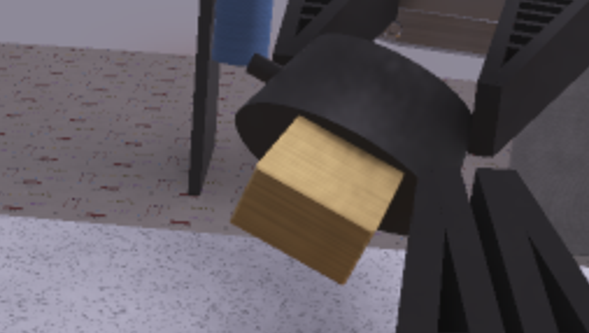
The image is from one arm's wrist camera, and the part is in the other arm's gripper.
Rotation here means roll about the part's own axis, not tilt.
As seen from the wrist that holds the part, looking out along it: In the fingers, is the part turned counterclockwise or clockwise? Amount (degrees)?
counterclockwise, 21 degrees

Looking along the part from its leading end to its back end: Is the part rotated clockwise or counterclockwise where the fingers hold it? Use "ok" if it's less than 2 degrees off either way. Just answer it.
clockwise

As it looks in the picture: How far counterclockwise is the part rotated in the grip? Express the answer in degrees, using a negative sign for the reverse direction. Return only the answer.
-21

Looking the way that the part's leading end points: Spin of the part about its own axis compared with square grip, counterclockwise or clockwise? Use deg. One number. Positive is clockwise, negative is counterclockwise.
-21
